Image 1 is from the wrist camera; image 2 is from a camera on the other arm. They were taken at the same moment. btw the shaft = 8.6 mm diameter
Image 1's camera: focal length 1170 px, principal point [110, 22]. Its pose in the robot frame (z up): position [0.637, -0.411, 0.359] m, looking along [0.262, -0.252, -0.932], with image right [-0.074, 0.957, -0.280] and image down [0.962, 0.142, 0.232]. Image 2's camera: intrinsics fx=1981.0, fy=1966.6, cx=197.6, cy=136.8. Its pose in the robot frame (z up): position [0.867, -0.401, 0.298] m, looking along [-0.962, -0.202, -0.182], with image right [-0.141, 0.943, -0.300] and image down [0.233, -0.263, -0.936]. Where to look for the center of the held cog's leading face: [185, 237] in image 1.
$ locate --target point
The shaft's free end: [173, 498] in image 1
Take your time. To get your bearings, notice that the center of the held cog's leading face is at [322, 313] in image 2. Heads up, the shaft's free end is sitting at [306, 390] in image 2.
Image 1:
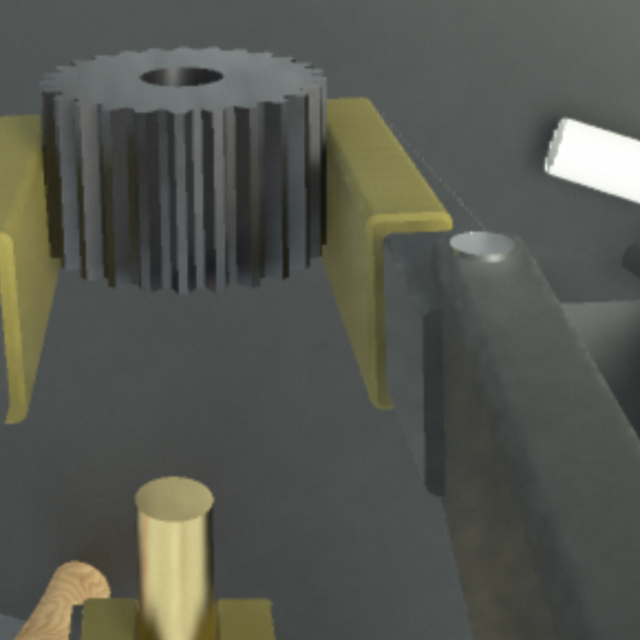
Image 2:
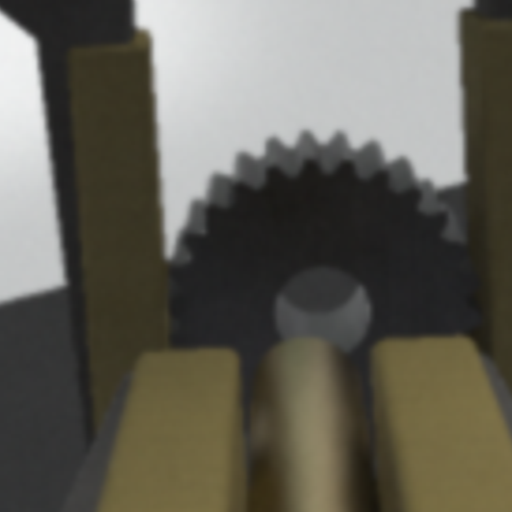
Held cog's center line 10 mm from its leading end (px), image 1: [183, 147]
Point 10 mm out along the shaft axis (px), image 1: [172, 415]
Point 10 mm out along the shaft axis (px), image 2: [304, 356]
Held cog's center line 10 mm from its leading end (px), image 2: [319, 289]
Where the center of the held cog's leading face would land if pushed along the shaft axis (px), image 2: [331, 404]
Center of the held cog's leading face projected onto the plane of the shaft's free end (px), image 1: [190, 492]
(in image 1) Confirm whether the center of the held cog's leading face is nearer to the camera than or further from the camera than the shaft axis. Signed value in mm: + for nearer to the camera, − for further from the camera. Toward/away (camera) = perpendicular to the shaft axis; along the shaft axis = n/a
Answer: -1
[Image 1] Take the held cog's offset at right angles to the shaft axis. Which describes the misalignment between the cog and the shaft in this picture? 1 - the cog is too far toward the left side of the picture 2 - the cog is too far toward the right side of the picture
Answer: 2
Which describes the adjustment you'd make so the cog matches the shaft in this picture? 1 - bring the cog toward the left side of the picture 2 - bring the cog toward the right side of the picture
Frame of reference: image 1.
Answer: 1
